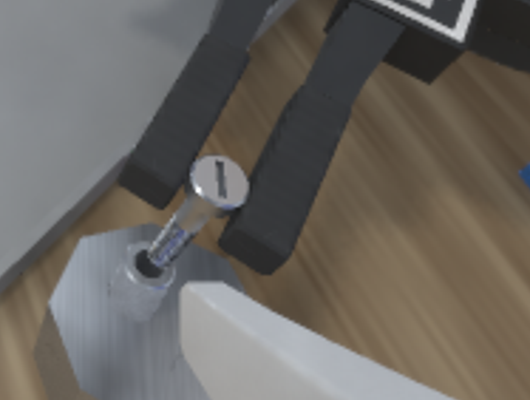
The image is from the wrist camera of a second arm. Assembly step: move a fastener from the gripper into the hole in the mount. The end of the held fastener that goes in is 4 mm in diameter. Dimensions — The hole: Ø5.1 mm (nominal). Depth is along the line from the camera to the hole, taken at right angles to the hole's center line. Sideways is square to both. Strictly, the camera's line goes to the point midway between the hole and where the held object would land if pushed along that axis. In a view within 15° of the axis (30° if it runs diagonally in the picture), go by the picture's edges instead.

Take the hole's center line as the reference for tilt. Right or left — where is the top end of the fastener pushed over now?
It is pushed over to the right.
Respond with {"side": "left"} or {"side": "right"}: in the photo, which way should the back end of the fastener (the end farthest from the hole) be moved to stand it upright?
{"side": "left"}
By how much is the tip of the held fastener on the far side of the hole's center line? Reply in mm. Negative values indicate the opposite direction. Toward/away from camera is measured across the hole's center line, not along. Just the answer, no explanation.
-3.1
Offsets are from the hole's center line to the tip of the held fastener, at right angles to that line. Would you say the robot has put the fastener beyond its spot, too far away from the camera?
No
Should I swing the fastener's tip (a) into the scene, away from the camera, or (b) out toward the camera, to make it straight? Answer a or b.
b
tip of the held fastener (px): [160, 255]
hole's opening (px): [149, 264]
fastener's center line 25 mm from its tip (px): [214, 187]
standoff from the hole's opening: 9.0 mm
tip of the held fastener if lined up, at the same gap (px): [162, 237]
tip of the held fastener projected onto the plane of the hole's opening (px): [147, 281]
